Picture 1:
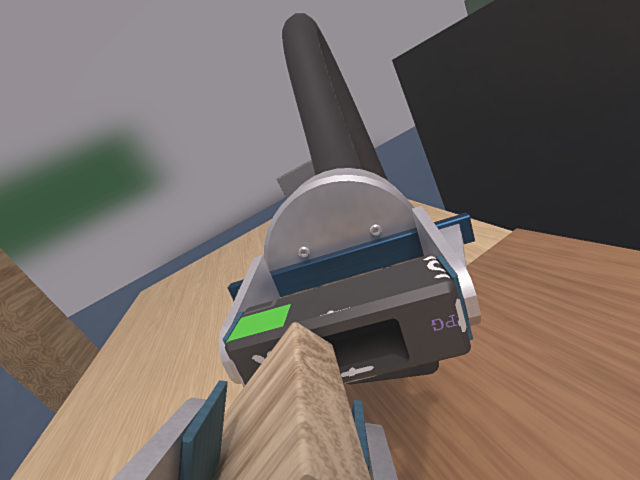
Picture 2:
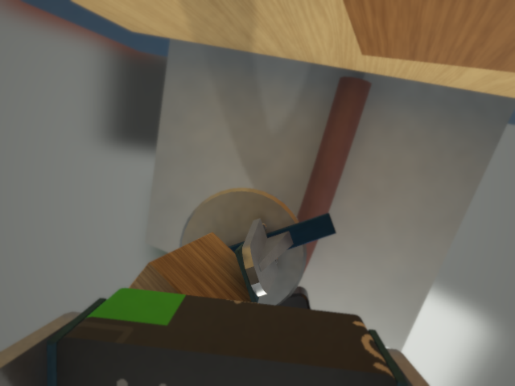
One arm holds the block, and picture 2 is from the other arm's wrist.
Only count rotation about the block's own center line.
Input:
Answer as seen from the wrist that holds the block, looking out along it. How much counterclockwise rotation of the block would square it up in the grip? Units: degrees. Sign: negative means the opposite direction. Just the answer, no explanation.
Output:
29
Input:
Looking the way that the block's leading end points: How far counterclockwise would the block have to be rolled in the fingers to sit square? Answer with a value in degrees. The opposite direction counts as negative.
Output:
29
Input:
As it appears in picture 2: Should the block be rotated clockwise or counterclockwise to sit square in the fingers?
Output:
clockwise
